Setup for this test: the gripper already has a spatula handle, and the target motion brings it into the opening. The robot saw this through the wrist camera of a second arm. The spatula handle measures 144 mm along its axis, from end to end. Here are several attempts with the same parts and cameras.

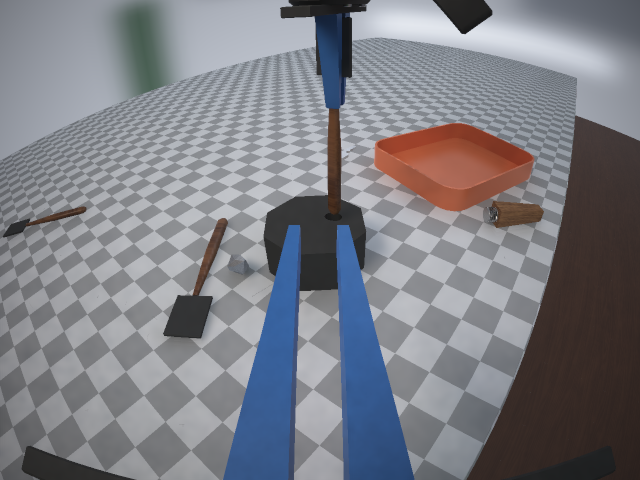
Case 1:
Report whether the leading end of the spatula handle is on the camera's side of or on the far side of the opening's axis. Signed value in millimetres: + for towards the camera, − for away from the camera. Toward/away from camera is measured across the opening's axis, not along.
6.9

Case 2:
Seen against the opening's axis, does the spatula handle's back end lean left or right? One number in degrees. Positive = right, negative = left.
1

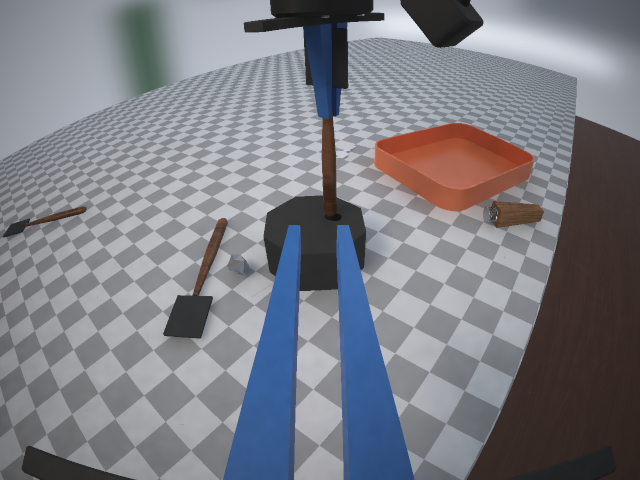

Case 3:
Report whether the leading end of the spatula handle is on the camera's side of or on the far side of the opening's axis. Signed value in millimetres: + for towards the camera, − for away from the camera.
-0.9

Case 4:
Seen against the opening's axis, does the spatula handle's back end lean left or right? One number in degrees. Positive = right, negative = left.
0

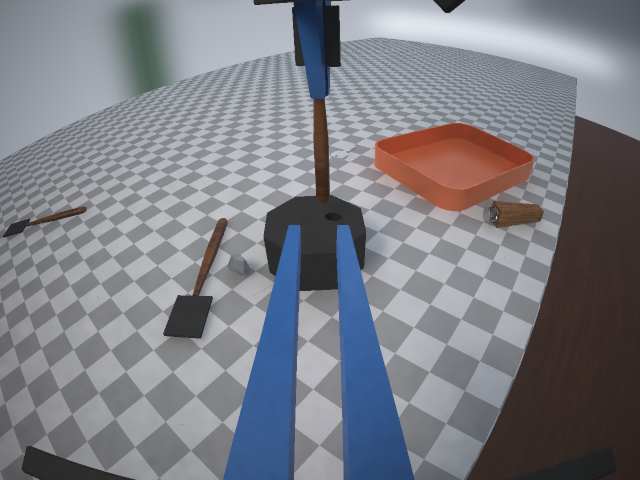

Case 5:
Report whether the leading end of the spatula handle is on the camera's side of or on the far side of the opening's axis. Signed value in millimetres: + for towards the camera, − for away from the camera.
1.5

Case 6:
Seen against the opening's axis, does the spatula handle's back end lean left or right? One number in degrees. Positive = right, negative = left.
0

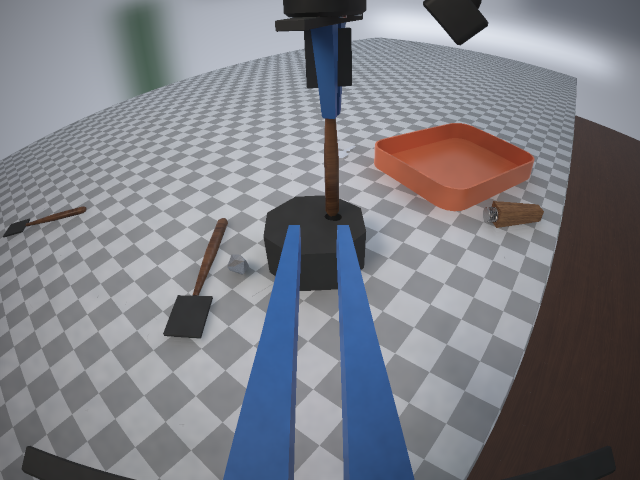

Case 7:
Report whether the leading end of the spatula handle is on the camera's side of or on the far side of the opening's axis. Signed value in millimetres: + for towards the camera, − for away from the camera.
-1.6

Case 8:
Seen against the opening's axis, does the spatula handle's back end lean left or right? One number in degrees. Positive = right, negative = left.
0

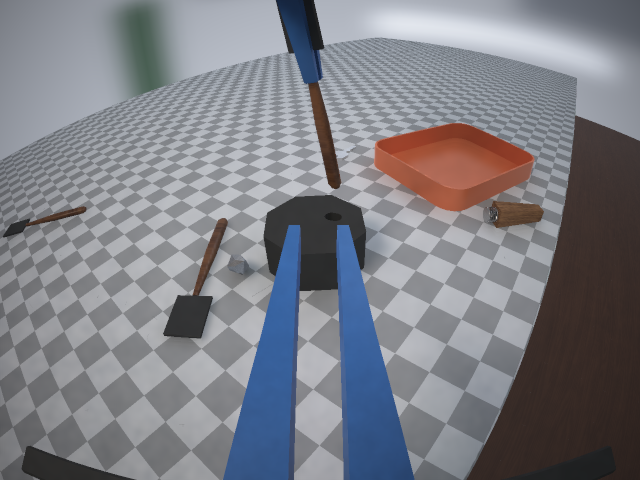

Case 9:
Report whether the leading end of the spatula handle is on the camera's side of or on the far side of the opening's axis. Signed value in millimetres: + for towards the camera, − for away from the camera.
0.1

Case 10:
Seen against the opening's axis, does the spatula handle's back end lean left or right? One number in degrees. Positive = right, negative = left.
-10
